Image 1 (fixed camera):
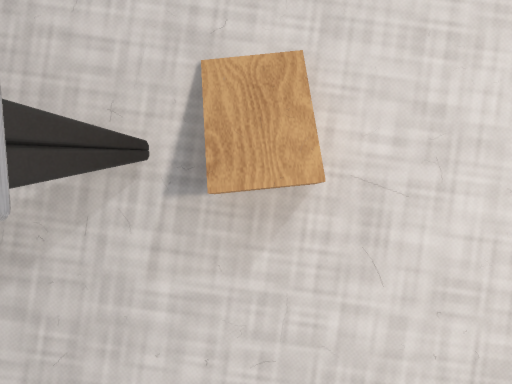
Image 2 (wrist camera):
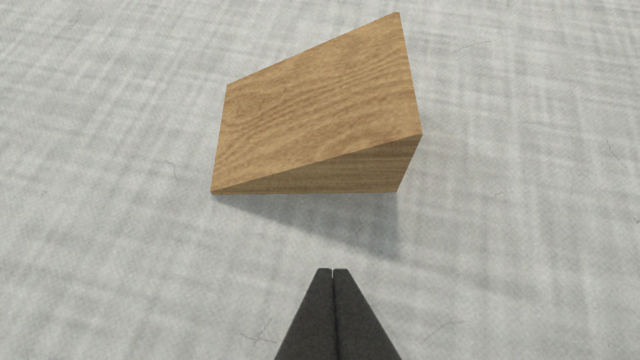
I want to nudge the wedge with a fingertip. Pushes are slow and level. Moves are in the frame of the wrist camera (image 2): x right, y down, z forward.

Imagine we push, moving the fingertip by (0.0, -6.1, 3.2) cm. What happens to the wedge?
It slides along with almost no turn.

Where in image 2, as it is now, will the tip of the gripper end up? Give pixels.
(328, 115)

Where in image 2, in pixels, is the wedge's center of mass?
(329, 116)
